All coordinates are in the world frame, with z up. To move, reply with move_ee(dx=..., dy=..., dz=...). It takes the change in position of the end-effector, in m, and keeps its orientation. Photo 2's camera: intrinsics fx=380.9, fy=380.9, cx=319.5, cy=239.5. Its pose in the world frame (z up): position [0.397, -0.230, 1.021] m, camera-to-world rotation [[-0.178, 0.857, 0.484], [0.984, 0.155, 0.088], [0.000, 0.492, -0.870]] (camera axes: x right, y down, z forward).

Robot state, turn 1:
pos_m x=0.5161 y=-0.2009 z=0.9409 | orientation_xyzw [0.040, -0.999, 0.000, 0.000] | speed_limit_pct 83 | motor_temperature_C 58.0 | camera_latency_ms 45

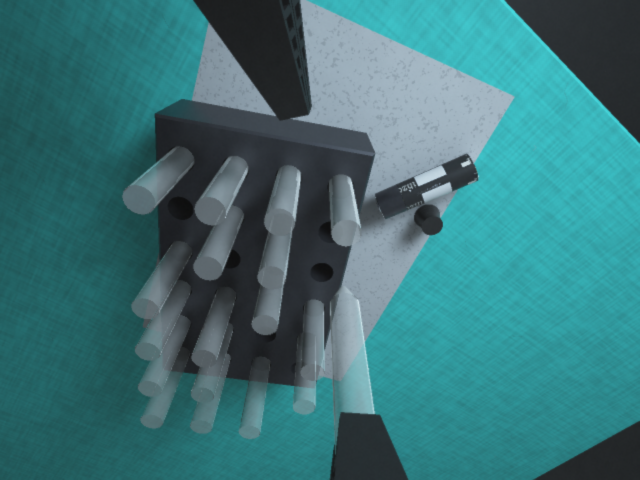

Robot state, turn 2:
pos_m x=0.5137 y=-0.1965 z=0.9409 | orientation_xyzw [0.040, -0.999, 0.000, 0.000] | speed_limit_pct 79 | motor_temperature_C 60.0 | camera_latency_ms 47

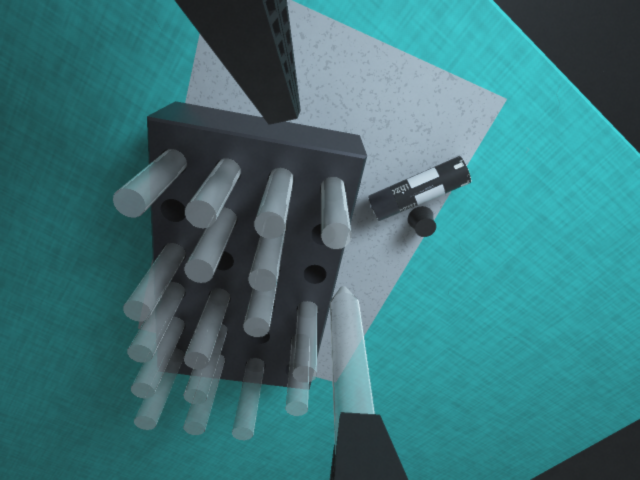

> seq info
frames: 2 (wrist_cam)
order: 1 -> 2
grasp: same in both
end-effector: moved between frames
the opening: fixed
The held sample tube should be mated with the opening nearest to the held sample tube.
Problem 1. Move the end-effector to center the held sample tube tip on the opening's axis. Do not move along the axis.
move_ee(dx=0.0015, dy=-0.0097, dz=0.0000)

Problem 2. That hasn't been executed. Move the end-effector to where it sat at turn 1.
move_ee(dx=0.0024, dy=-0.0044, dz=0.0000)
